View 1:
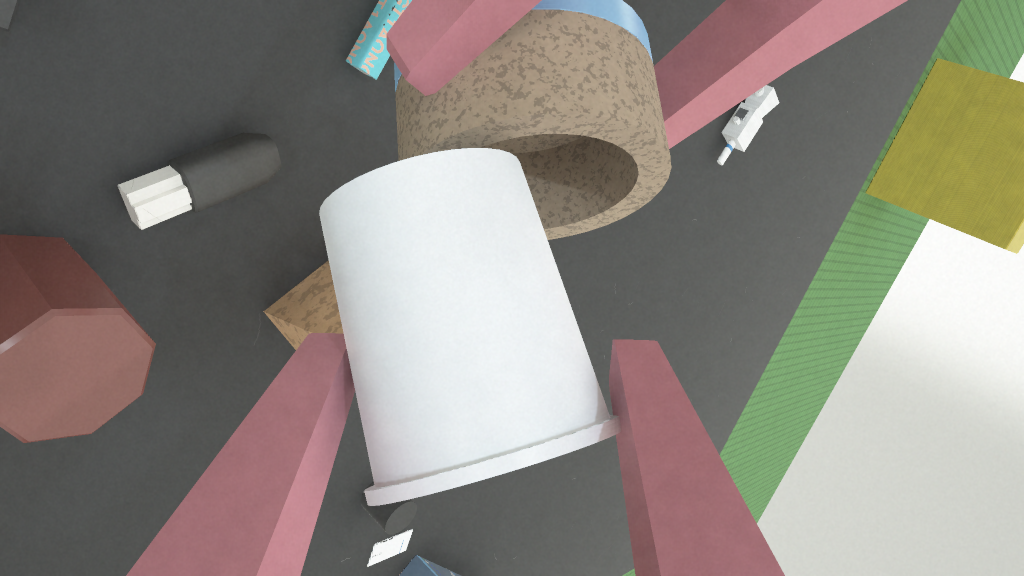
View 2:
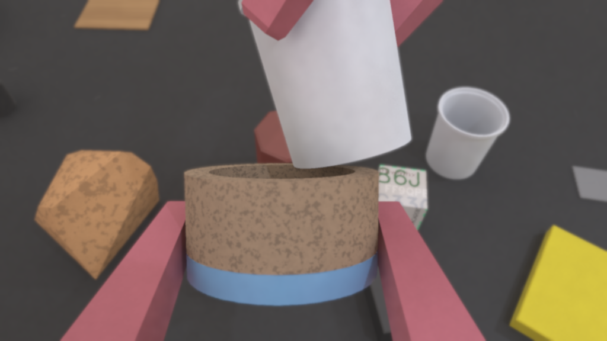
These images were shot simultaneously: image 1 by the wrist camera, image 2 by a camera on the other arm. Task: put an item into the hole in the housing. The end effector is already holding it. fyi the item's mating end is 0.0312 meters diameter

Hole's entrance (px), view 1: (535, 188)
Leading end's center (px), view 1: (422, 192)
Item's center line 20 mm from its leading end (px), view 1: (456, 317)
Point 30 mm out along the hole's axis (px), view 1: (555, 362)
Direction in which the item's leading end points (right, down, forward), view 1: [-0.28, -0.95, 0.16]
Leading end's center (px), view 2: (351, 151)
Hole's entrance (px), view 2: (282, 170)
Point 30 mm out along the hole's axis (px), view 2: (281, 41)
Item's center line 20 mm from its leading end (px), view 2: (333, 75)
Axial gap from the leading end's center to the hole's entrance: 4.1 mm
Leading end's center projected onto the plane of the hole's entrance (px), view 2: (351, 166)
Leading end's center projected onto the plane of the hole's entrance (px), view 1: (420, 168)

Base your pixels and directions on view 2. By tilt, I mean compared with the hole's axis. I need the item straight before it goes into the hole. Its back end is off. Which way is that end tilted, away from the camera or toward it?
Toward the camera.

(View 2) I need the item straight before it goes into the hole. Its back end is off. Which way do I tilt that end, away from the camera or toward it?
Away from the camera.

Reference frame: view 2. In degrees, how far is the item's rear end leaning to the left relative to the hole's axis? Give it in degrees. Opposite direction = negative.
14

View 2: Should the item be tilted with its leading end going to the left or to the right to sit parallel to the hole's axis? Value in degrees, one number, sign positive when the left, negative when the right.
14

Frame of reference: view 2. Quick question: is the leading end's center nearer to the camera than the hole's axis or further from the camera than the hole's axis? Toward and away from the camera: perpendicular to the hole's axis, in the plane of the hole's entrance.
Further

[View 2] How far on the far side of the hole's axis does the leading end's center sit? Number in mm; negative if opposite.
11.7

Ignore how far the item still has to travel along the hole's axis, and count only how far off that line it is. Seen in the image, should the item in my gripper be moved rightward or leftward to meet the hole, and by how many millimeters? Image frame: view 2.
Leftward, 17.1 mm
